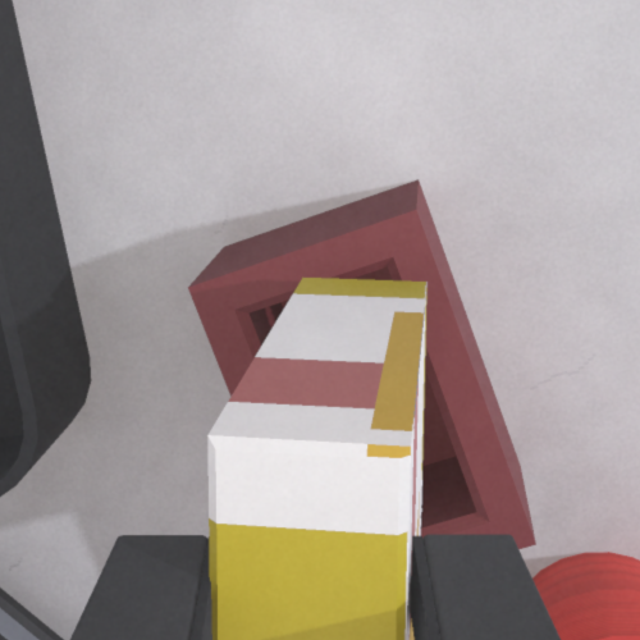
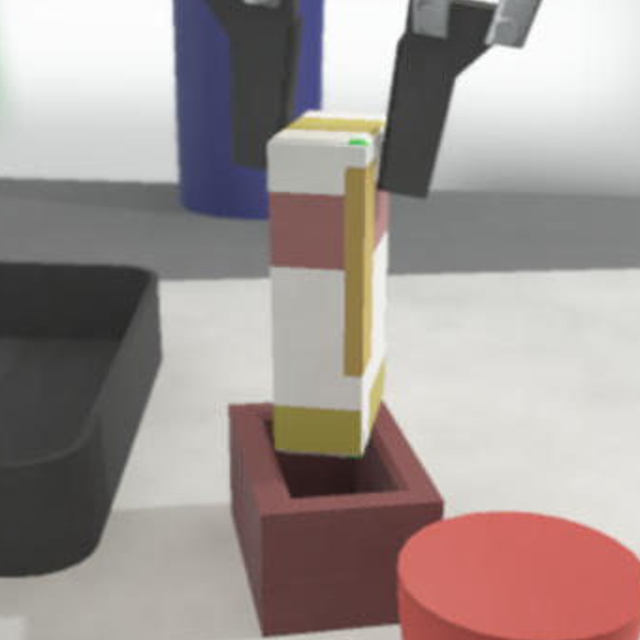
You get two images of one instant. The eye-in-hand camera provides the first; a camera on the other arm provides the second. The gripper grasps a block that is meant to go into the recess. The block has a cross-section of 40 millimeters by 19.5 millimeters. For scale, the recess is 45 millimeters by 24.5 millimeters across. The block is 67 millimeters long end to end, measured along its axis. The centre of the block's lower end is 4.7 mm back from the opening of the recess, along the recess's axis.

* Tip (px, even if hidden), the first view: (363, 399)
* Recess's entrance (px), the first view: (363, 416)
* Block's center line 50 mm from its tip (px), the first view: (326, 551)
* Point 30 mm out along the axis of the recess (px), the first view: (349, 499)
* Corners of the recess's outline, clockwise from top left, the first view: (247, 315), (387, 269), (477, 516), (340, 556)
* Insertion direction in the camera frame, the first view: [0.10, -0.18, 0.98]
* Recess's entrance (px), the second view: (327, 448)
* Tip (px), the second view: (332, 422)
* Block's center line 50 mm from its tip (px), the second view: (333, 209)
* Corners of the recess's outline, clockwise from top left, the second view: (262, 414), (358, 409), (401, 487), (291, 495)
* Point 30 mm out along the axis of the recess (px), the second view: (330, 326)
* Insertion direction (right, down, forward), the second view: [-0.04, 0.88, 0.46]
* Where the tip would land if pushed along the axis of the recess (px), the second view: (332, 440)
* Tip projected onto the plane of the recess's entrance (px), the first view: (365, 388)
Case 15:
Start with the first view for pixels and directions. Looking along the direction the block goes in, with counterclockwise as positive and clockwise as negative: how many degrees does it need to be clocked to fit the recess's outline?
21°
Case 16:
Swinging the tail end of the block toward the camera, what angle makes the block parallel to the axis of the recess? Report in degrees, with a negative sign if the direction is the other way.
-1
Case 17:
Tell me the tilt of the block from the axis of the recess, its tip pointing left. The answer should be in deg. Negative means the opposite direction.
-1
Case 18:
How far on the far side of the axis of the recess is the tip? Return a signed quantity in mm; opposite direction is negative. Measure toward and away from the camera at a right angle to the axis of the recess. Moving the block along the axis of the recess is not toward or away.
-4.9
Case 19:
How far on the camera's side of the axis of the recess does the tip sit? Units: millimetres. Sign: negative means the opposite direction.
4.9
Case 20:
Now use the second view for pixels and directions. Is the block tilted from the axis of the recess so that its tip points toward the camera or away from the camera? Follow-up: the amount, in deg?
Toward, 1°
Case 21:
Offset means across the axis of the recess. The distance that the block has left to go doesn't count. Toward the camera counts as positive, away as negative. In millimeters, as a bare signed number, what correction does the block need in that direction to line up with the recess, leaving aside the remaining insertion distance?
4.8
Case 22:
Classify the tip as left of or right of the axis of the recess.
Right
